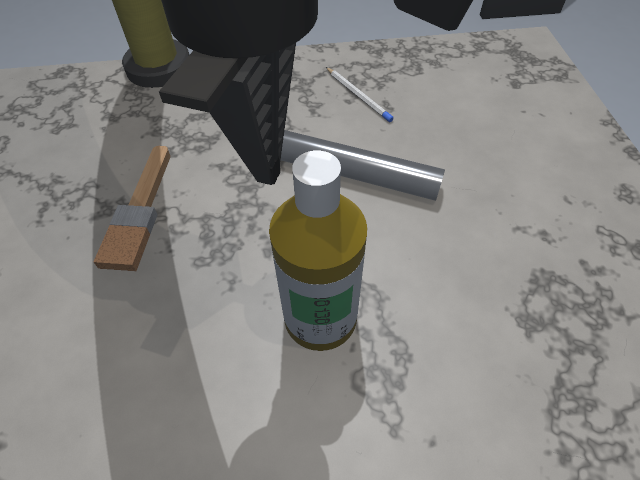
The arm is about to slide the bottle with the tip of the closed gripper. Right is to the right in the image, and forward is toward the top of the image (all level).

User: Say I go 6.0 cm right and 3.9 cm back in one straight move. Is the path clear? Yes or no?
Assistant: No
